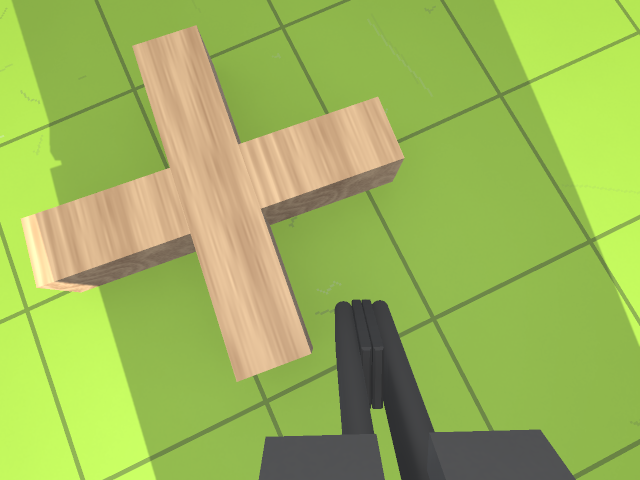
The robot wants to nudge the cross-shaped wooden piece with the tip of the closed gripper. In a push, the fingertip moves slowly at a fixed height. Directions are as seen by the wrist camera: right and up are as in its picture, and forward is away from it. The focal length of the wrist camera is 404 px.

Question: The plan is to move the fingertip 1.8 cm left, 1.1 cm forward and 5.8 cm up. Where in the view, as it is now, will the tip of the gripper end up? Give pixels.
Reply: (296, 117)

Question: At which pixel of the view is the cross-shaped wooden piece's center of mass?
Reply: (223, 198)

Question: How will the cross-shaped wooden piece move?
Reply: It slides, and turns counterclockwise by about 30° (seen from above).
